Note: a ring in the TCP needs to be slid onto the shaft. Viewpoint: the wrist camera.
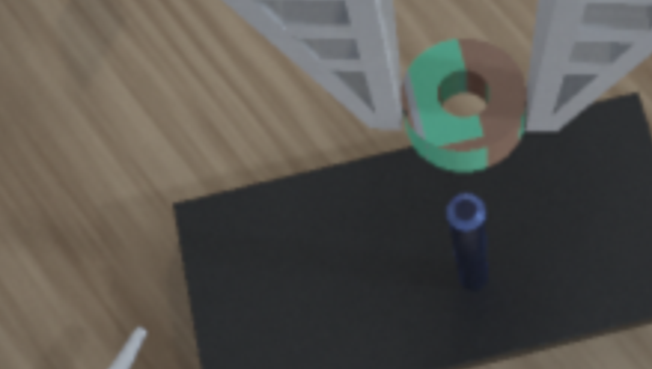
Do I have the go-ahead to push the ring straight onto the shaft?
Not yet. Tilt the ring's top 6° closer to the camera, pivoting on its bottom. Move the ring 1 mm left and 11 mm closer to the camera. Then push it straight on.
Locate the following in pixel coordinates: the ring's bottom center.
[464, 116]
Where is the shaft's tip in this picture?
[465, 210]
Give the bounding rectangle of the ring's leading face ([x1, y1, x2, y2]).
[404, 63, 524, 171]
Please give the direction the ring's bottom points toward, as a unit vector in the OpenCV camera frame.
[0.03, 0.35, 0.94]
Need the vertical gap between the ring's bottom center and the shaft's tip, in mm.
15 mm
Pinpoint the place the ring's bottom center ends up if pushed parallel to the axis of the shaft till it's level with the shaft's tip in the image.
[467, 147]
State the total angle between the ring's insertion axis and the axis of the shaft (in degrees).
6°
